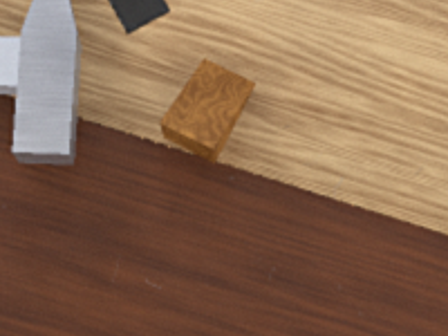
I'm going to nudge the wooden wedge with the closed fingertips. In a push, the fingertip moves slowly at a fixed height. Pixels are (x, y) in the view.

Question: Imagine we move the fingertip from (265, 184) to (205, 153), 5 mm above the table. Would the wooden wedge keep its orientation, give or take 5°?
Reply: No.
